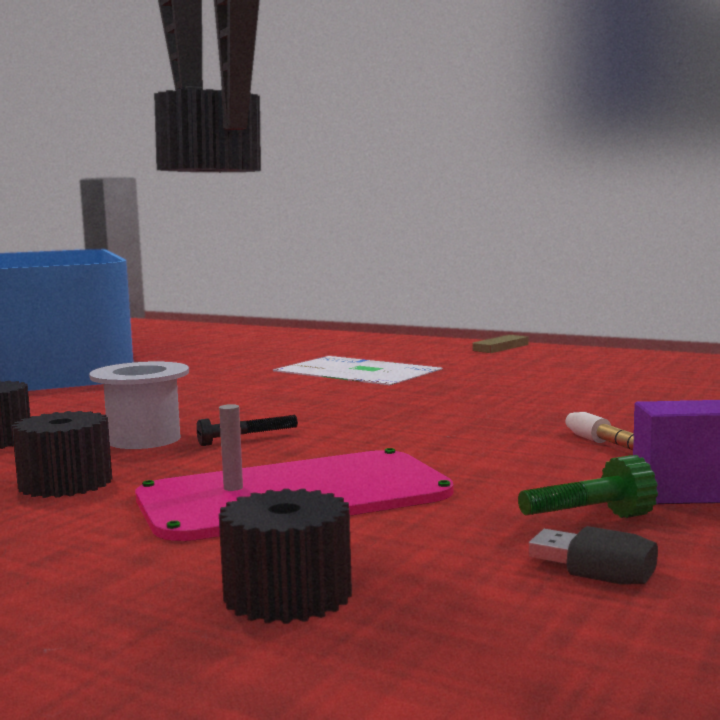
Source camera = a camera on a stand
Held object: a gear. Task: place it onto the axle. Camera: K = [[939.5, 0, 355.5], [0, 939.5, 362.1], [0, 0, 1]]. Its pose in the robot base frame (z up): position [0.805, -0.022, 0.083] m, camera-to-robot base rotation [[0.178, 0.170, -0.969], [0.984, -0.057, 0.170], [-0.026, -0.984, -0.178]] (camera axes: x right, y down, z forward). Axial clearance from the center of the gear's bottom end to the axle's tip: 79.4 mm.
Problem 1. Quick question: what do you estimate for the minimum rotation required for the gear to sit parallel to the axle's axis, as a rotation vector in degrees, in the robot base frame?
[2, 1, 0]
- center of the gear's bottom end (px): [209, 170]
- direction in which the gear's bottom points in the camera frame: [0.00, 0.99, 0.16]
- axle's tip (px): [229, 406]
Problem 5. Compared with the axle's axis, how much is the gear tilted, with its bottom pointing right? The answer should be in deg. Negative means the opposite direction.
-2
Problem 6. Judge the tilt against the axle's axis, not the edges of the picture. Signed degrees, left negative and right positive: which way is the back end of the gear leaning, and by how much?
+2°
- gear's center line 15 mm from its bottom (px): [207, 123]
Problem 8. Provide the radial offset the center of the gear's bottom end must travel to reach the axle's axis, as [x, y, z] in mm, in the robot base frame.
[-0.7, 2.6, 0.0]
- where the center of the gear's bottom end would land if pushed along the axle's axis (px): [221, 407]
